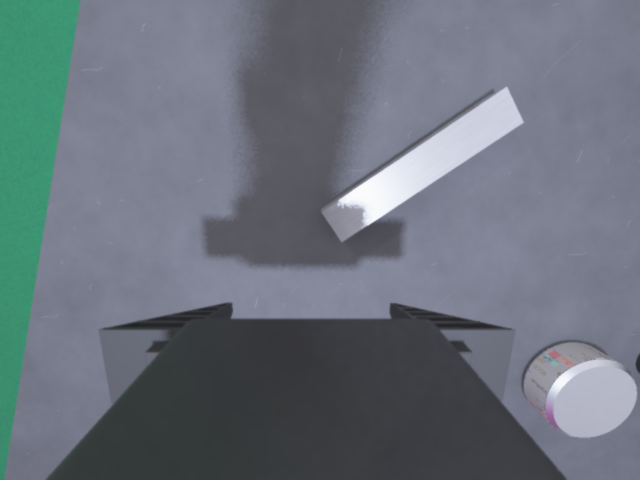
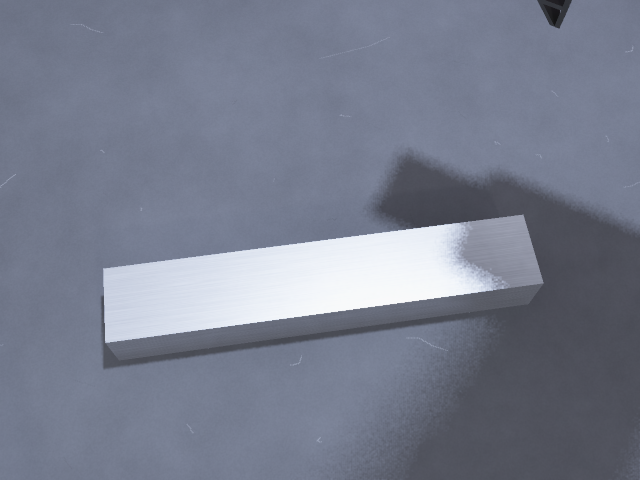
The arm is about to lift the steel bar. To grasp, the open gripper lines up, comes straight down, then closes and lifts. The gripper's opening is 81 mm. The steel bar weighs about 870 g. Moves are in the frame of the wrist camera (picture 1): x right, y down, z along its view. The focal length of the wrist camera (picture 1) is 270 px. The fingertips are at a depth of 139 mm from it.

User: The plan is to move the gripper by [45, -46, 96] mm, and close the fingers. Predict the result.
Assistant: It slips out as the fingers close.
